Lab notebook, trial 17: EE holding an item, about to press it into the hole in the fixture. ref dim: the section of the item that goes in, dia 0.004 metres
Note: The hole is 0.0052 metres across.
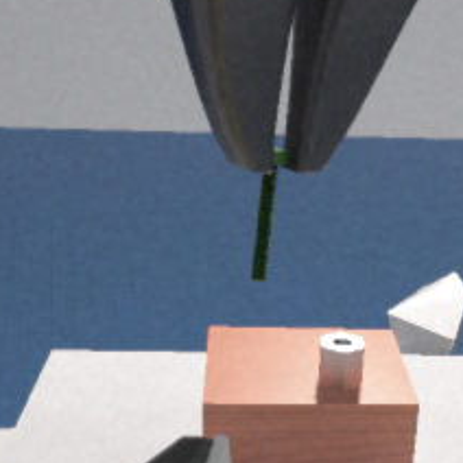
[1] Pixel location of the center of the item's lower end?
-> [258, 279]
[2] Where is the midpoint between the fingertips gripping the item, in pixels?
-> [276, 169]
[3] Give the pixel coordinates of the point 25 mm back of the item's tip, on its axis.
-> [269, 179]
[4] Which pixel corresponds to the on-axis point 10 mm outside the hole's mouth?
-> [345, 304]
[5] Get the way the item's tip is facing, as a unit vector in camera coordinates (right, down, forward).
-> [-0.16, 0.93, 0.32]
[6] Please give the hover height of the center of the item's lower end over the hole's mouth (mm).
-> 12.1 mm
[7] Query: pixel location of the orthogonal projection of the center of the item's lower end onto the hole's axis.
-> [345, 296]
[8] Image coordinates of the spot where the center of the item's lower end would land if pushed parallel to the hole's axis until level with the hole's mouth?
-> [256, 324]
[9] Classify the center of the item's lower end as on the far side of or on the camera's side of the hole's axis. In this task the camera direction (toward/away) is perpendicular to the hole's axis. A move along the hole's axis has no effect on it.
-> far side
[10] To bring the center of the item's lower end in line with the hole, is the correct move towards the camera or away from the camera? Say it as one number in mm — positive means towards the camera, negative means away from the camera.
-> +8.8
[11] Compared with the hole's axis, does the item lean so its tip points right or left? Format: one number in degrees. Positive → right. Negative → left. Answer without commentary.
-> -4
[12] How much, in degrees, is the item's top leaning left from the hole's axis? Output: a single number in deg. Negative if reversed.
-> -4
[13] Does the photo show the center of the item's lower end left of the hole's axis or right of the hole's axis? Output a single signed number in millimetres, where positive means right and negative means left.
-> -21.5
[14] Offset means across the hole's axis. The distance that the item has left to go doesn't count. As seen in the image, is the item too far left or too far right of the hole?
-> Too far left
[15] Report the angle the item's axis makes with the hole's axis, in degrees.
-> 6°
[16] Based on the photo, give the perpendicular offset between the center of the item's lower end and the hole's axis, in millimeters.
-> 23.2 mm
